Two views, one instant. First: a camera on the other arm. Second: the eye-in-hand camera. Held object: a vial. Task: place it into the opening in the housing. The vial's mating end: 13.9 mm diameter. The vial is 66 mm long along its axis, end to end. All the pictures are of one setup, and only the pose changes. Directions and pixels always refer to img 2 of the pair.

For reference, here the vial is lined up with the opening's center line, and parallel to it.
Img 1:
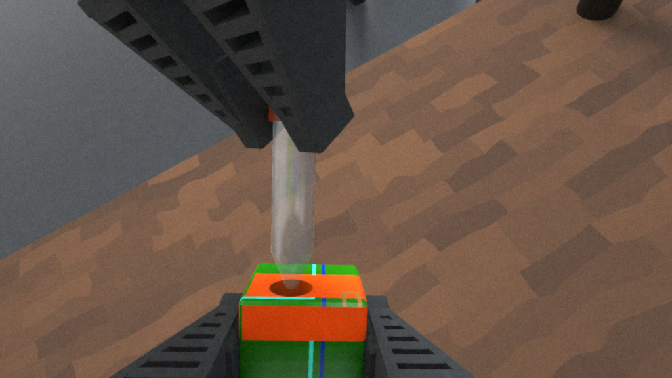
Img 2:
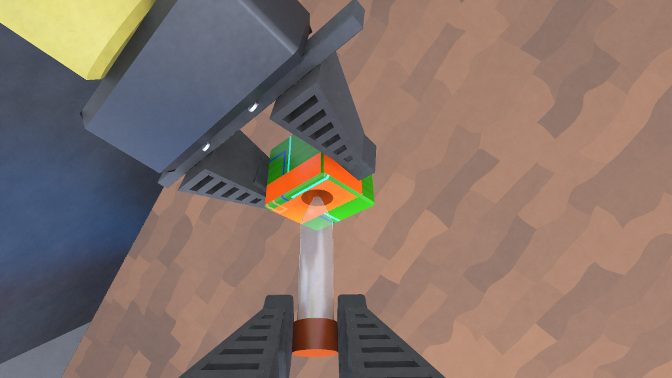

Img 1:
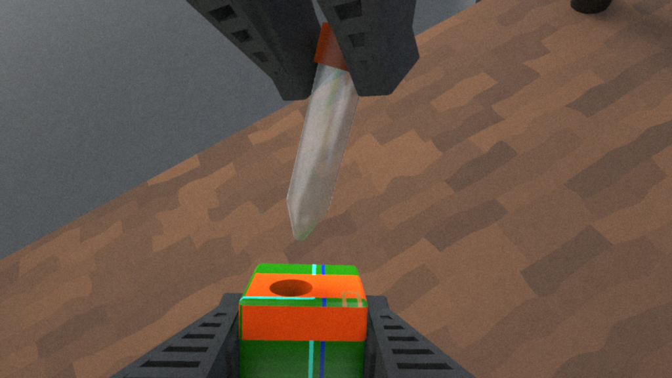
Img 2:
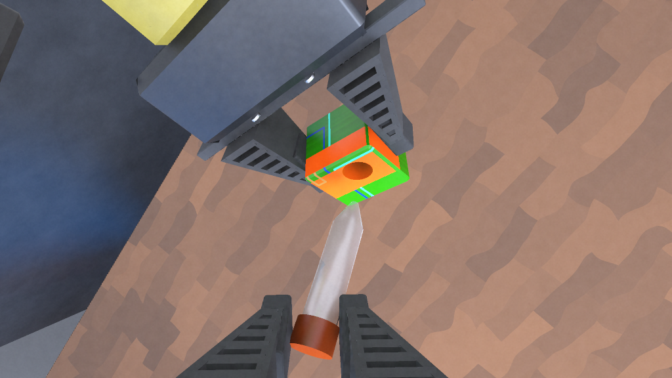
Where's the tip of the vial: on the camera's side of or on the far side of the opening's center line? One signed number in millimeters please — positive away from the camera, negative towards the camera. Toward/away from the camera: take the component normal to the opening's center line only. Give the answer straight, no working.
0.9
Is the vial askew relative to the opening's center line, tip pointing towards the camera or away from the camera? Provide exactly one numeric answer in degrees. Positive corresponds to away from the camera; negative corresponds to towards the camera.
3

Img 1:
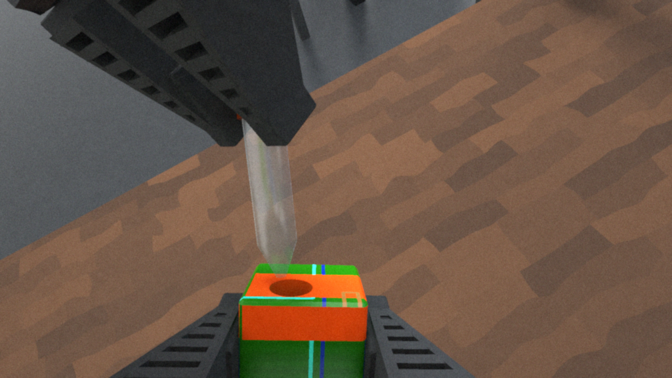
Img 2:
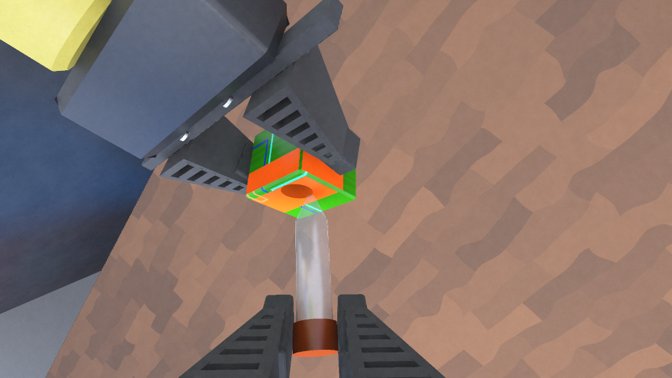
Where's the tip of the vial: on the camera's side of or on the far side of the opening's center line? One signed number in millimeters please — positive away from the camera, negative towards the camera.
0.3
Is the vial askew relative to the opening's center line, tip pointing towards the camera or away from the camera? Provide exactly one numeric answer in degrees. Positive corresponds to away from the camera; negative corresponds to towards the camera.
6

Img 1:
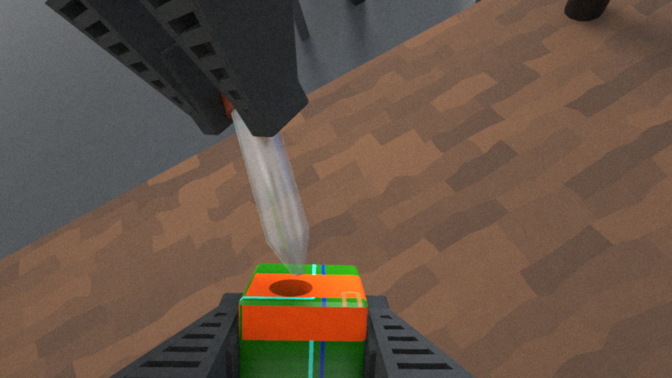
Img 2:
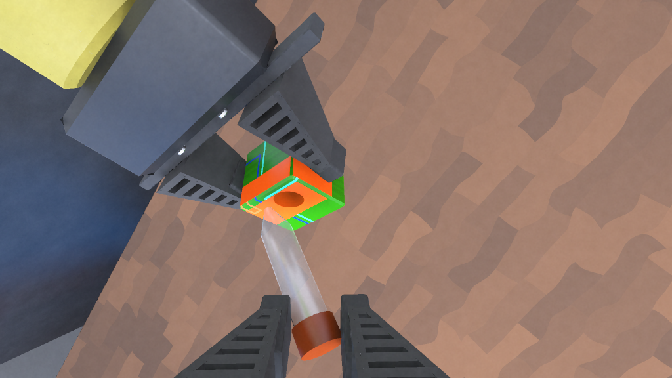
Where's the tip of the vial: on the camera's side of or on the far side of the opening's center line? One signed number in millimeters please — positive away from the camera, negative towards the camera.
-3.3
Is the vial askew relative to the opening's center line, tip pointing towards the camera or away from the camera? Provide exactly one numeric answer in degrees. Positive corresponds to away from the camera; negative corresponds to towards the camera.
6

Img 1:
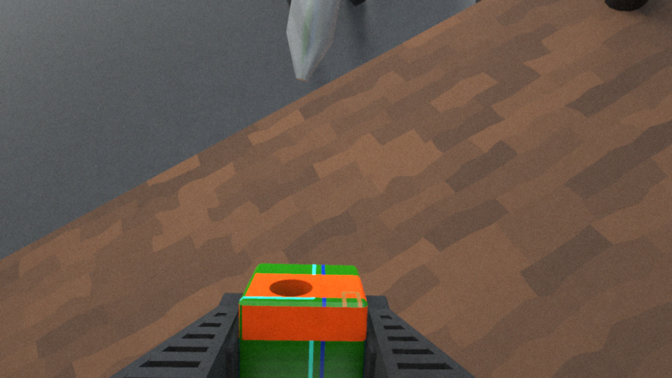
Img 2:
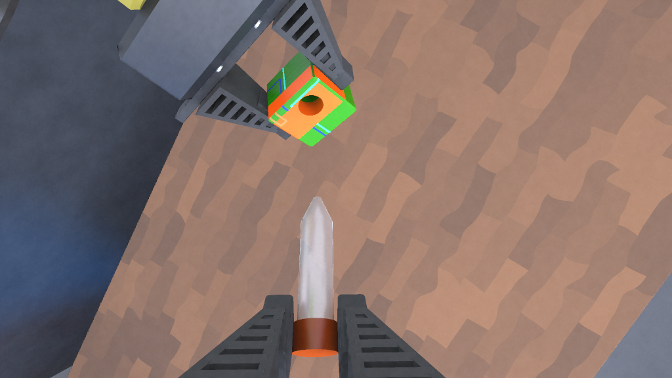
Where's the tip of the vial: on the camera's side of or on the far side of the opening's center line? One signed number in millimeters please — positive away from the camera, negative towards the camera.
-1.8
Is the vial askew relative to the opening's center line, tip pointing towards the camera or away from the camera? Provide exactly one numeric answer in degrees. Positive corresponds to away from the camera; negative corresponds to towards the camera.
-5

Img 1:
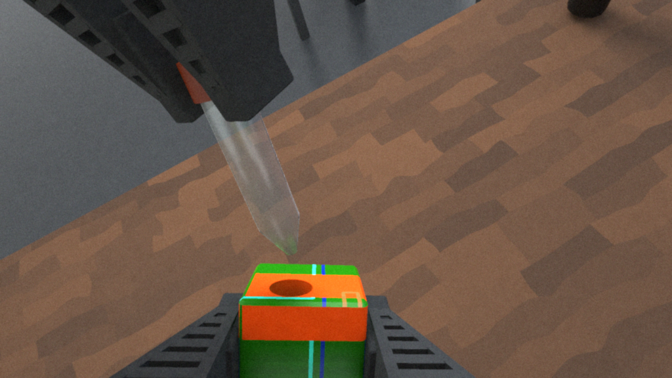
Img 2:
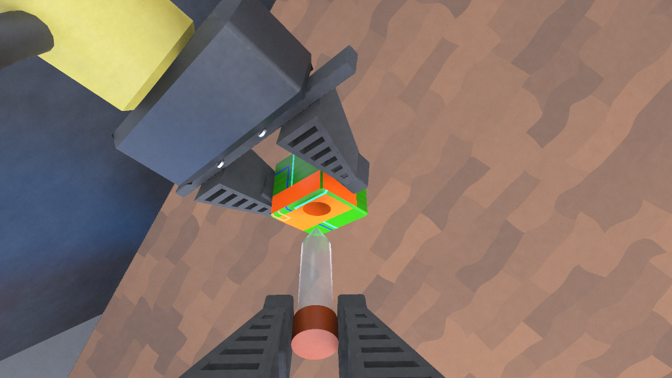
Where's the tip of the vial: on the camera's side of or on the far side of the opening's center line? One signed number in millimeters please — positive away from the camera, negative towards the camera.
0.0
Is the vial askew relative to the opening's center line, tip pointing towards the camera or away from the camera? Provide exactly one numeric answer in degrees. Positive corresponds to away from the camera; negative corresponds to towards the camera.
27
